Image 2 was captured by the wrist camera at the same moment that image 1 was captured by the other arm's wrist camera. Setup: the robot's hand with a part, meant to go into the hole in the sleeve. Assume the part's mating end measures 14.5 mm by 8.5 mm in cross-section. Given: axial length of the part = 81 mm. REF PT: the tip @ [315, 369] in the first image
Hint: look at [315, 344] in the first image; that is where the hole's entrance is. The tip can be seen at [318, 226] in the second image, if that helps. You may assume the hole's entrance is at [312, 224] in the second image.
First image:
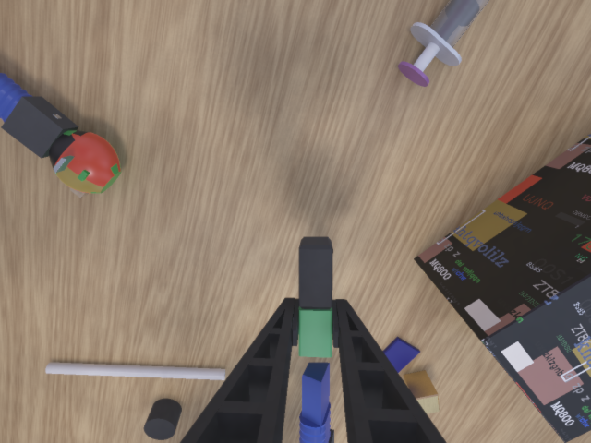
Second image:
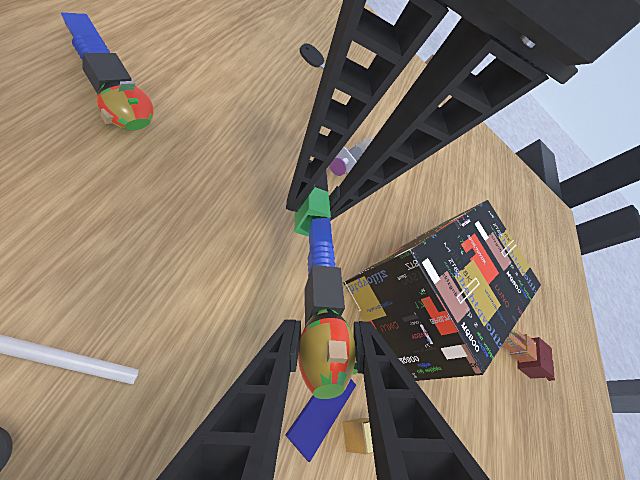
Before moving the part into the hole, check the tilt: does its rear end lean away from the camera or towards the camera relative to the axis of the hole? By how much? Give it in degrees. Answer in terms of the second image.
0.0°
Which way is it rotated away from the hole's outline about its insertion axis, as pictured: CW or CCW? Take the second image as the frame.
CCW
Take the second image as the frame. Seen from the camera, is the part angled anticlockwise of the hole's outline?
Yes
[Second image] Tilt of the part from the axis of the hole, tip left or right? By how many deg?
0.0°
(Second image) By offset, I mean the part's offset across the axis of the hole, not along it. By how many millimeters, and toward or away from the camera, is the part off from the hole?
5.9 mm toward the camera.
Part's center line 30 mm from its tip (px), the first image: [315, 437]
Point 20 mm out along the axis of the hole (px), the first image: [315, 387]
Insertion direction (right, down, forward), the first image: [0.00, -0.99, -0.12]
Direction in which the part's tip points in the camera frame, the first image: [0.00, -0.99, -0.12]
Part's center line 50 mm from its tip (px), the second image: [323, 313]
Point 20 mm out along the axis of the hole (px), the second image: [313, 253]
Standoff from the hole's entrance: 7.2 mm
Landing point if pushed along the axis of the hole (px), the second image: [318, 216]
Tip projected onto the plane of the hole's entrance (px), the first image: [315, 353]
